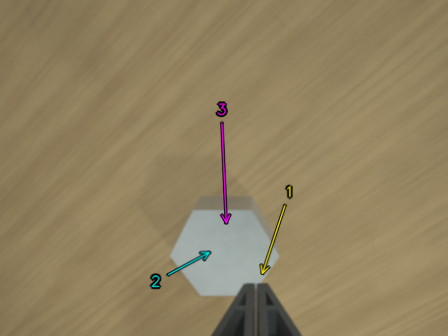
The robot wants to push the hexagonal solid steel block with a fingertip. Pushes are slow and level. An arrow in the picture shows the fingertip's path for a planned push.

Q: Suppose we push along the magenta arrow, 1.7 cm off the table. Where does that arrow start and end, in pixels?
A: From (221, 122) to (226, 222)

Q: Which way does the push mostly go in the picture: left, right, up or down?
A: down

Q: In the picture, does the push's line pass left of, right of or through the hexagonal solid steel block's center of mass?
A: Through it

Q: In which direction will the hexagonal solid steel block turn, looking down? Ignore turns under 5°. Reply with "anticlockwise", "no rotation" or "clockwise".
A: no rotation
